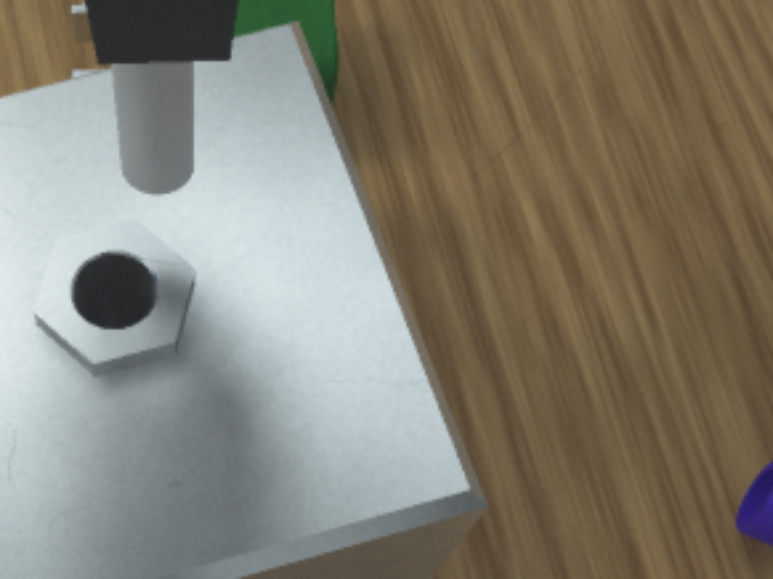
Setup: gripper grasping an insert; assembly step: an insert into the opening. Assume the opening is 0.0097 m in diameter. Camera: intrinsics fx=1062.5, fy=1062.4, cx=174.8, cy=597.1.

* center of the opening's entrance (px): [114, 289]
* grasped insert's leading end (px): [157, 164]
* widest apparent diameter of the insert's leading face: 73 px
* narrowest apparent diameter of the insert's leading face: 60 px
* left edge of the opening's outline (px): [72, 293]
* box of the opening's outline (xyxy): [73, 253, 156, 327]
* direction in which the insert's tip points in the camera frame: [0.02, 0.32, 0.95]
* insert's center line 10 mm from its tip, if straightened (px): [154, 97]
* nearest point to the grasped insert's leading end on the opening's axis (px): [106, 224]
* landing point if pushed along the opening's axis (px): [161, 234]
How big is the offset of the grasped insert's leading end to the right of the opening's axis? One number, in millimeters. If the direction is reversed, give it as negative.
6
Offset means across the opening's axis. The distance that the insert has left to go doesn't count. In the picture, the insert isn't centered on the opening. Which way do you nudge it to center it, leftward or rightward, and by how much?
Leftward, 6 mm
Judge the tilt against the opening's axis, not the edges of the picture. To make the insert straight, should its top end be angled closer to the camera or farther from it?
It should be angled closer to the camera.
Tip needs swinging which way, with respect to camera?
Away from the camera.
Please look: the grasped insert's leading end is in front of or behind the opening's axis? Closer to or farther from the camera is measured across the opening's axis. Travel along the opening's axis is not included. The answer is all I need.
behind
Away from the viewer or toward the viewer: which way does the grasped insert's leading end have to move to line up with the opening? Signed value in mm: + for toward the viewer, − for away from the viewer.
7
